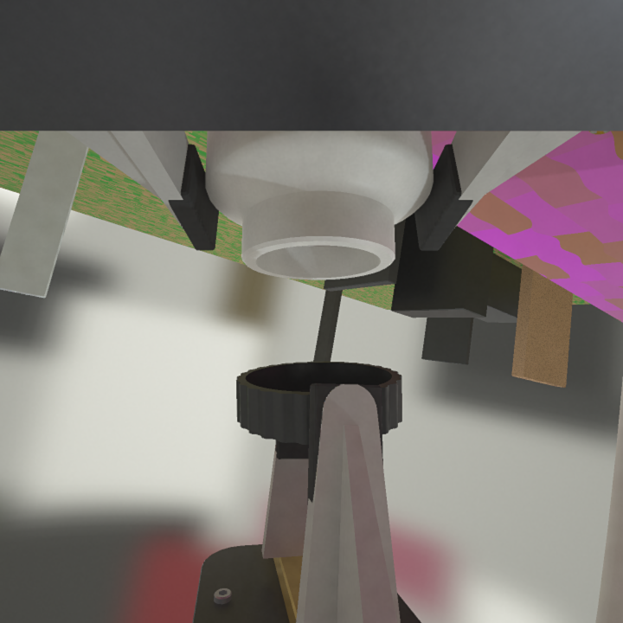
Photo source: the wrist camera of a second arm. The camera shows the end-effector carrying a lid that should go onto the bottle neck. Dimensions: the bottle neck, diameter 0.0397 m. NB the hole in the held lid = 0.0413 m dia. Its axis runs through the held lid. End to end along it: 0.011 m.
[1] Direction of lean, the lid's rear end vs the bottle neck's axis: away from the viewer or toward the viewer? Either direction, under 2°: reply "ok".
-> Away

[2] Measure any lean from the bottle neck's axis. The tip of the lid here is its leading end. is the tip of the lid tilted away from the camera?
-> no
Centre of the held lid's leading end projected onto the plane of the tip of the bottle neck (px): [318, 274]
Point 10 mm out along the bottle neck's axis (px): [317, 301]

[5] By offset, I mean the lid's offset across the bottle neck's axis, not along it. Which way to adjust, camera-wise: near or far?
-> Near.

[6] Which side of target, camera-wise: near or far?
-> Far.
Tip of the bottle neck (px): [317, 264]
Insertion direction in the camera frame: [0.00, -0.99, 0.12]
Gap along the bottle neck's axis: 0.0293 m
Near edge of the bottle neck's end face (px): [317, 241]
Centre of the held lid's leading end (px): [318, 374]
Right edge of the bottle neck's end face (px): [390, 264]

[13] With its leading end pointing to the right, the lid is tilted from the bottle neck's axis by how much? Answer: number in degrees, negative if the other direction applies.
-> -1
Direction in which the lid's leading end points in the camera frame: [-0.02, -1.00, -0.01]
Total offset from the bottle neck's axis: 0.0114 m
